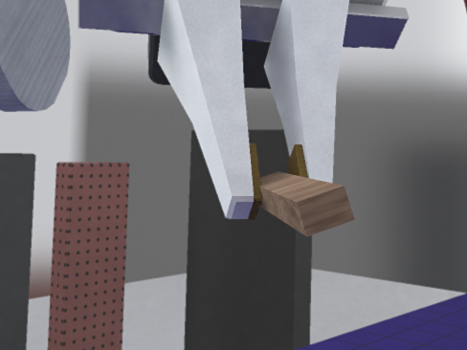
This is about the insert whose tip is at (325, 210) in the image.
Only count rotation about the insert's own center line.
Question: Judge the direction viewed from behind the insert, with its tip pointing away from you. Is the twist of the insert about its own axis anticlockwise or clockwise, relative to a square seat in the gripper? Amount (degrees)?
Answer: clockwise, 19°

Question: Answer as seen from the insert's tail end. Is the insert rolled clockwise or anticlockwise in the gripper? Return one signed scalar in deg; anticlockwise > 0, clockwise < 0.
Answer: -19

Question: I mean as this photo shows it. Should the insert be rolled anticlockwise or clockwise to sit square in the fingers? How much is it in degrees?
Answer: clockwise, 19°
